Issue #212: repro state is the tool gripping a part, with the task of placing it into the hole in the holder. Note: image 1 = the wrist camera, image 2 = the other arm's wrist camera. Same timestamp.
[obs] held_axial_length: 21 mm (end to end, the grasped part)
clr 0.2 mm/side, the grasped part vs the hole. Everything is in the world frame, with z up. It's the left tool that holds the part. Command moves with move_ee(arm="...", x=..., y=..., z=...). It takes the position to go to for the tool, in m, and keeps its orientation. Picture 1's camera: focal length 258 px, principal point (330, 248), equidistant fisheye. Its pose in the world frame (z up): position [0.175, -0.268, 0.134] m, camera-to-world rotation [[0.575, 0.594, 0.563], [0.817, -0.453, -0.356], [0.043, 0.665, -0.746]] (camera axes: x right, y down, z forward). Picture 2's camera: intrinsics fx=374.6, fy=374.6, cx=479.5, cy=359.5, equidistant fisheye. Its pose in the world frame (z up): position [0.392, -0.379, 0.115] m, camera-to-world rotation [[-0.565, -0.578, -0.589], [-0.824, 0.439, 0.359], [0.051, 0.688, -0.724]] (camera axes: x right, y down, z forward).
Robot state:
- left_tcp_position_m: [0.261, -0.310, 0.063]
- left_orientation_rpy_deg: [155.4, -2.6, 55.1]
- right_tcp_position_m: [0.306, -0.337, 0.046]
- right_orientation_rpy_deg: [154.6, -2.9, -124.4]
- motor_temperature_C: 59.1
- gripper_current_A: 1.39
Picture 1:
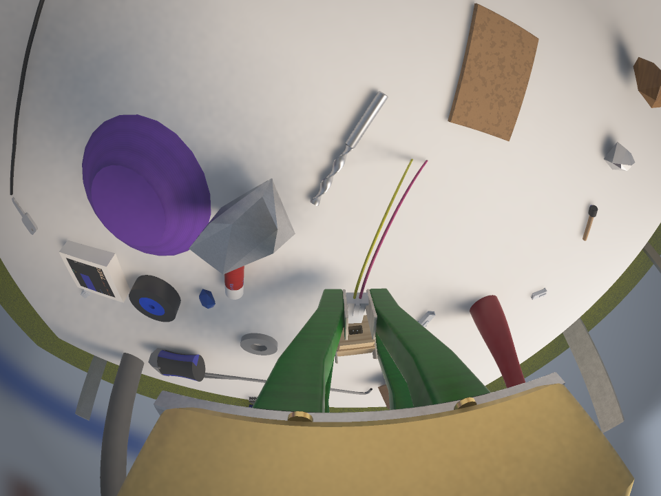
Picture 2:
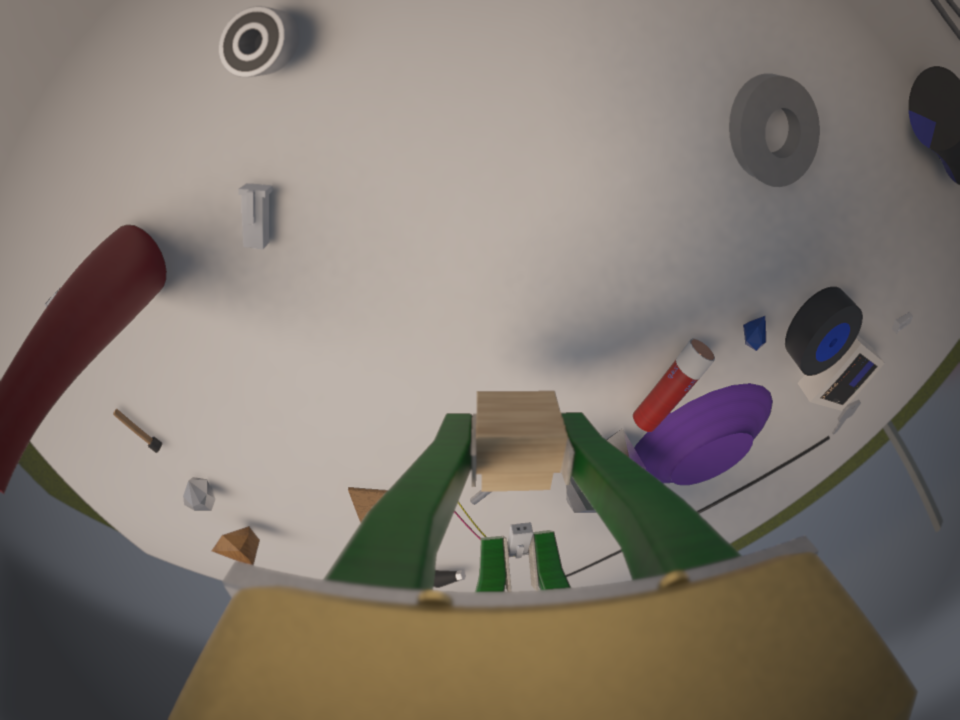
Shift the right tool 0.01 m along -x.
move_ee(arm="right", x=0.296, y=-0.337, z=0.046)
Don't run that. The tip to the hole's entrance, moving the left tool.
move_ee(arm="left", x=0.287, y=-0.323, z=0.053)
